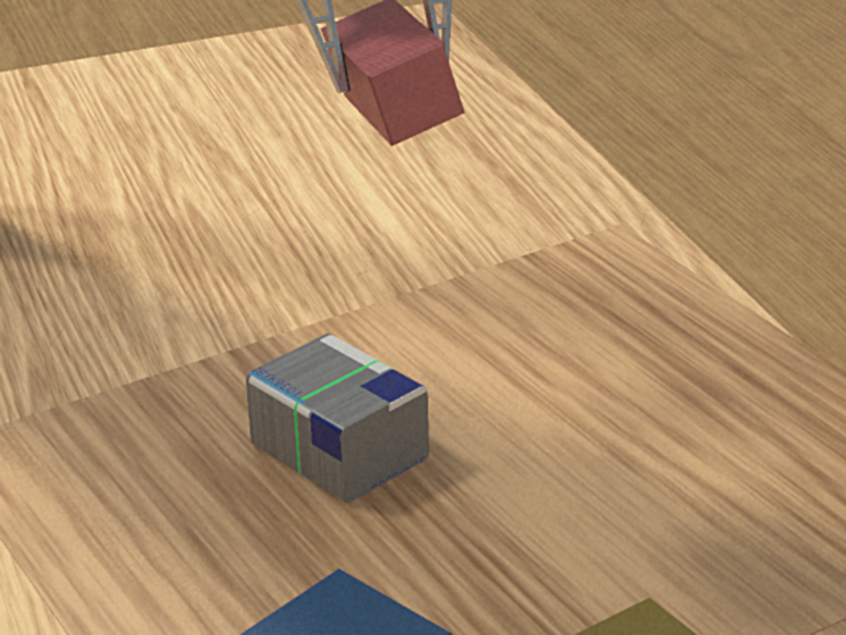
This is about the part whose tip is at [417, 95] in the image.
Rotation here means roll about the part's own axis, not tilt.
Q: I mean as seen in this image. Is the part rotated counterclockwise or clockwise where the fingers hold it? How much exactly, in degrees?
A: counterclockwise, 15 degrees
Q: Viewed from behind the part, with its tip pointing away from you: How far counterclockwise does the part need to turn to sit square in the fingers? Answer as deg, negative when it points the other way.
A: 15
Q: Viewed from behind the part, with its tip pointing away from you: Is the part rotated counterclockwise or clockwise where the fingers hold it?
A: clockwise
